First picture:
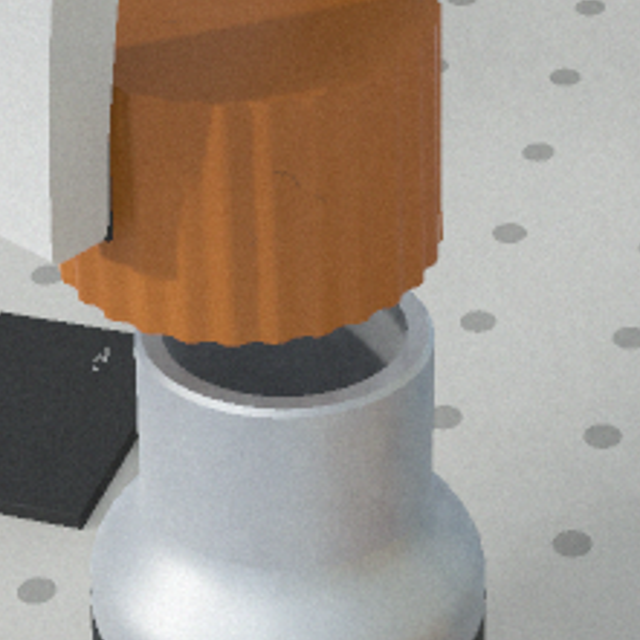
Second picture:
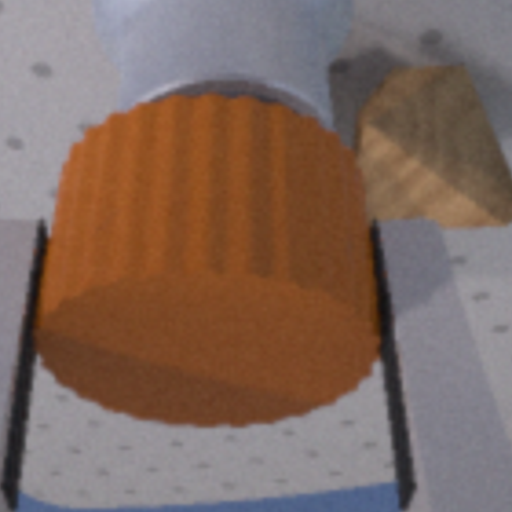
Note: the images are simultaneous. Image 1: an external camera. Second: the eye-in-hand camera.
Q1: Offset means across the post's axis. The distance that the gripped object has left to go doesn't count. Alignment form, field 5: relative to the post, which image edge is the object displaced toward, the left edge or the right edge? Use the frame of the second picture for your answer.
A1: Left edge
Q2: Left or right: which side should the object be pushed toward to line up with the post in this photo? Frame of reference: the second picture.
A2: right
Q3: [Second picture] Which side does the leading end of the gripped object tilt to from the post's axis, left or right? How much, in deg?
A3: 2° right
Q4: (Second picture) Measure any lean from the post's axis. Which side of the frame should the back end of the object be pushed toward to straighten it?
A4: Right
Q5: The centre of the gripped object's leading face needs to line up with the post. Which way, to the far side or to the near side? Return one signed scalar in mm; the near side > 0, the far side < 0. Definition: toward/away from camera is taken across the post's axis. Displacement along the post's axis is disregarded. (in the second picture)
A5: -2.7
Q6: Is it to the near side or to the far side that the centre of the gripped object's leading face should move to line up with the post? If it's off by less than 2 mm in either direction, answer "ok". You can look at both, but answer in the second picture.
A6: Far side
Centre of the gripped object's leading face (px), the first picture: (246, 235)
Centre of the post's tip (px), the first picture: (284, 327)
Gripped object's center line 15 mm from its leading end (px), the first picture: (240, 76)
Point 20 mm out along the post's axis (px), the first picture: (281, 116)
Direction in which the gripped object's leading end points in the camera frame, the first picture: [0.04, 0.89, 0.45]
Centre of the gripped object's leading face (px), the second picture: (211, 192)
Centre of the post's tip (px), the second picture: (224, 150)
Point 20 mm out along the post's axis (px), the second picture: (227, 292)
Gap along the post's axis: 8.5 mm
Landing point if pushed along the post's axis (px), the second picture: (211, 135)
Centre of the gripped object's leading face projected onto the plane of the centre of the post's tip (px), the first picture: (248, 323)
